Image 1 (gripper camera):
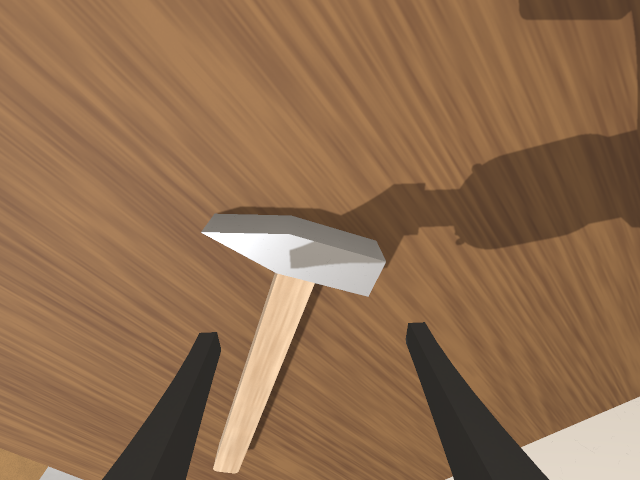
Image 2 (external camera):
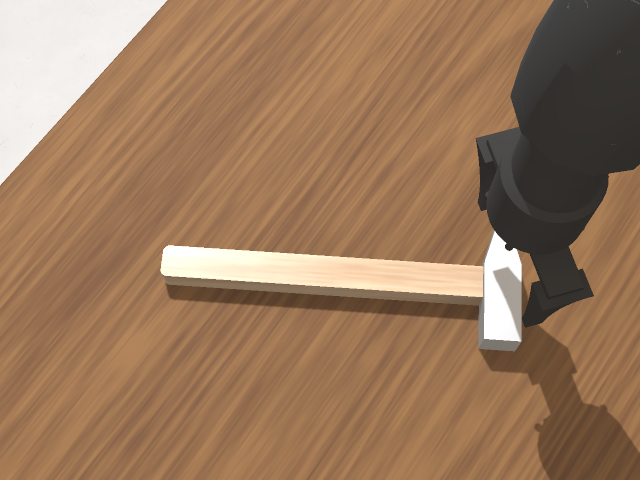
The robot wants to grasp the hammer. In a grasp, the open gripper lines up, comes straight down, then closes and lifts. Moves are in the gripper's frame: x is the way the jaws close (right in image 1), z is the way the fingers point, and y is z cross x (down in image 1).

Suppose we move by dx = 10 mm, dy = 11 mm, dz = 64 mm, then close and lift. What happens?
It's held firmly, and lifts cleanly.

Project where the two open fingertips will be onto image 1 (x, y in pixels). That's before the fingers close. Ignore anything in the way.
(264, 275) and (388, 270)

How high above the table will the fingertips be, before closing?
14 mm
